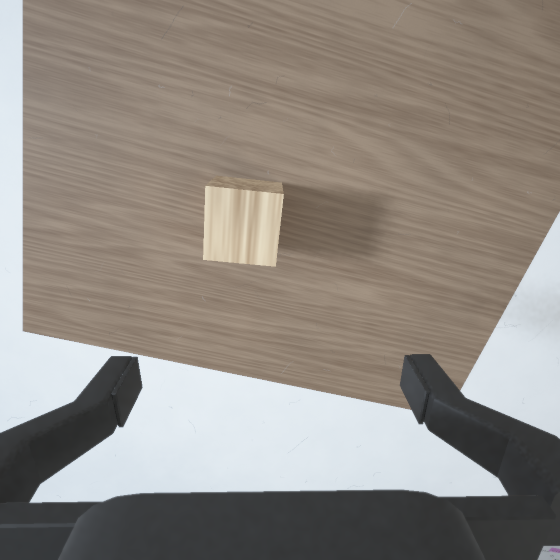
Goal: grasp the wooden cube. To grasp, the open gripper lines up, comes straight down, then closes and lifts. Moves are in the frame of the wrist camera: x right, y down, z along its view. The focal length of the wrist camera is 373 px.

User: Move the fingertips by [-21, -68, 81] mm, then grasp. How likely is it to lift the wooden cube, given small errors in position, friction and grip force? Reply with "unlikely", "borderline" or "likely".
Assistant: likely

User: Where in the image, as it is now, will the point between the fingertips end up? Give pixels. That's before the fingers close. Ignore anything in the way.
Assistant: [241, 228]

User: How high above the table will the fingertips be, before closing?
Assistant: 38 mm
